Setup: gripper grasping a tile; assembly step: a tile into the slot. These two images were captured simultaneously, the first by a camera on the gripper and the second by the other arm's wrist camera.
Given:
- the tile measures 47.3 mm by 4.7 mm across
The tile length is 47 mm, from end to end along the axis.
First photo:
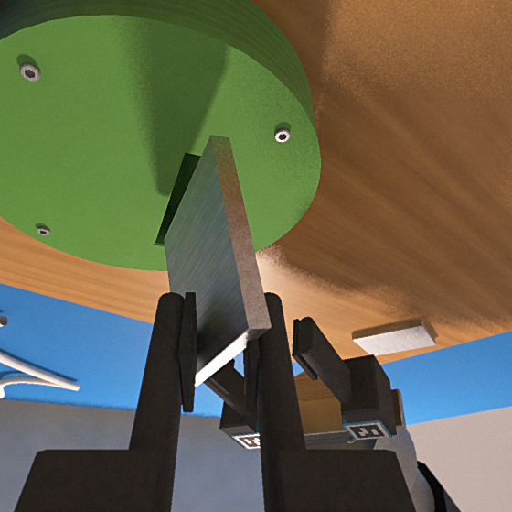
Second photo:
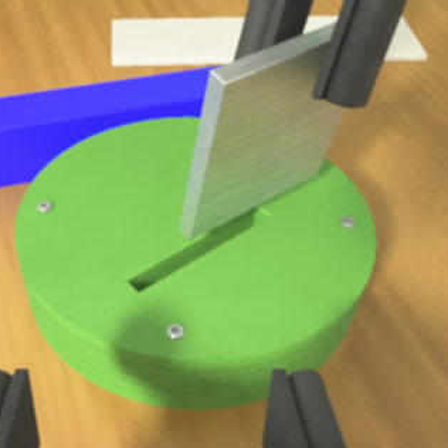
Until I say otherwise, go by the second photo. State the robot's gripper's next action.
Tilt the tile's back end 7° left and 7° away from the camera, pivoting on its leading end. Roll it 2° counterclockwise, as seen from its back end. Move the tile 12 mm left and 12 mm toward the camera. Then guide it straight in.
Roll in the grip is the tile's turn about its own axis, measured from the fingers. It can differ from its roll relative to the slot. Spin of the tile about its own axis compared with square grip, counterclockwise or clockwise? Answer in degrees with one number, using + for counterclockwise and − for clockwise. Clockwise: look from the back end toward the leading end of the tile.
-21
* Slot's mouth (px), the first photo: (175, 207)
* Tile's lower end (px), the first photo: (191, 195)
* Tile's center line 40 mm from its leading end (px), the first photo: (213, 332)
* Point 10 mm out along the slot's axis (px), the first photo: (174, 233)
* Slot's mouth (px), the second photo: (201, 245)
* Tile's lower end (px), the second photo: (251, 200)
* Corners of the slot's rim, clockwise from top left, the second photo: (127, 279), (256, 205), (269, 214), (139, 290)
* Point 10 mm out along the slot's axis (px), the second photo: (203, 217)
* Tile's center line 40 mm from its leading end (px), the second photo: (293, 73)
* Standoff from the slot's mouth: 8 mm
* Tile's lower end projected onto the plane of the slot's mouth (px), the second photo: (247, 222)
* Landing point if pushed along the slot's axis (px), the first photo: (192, 174)
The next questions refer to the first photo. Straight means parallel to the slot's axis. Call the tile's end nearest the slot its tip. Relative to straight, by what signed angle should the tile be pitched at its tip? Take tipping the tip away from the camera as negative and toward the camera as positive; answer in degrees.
-2°
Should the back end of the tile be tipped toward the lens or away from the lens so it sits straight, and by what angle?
Toward the lens, 2°
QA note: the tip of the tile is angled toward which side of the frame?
Left
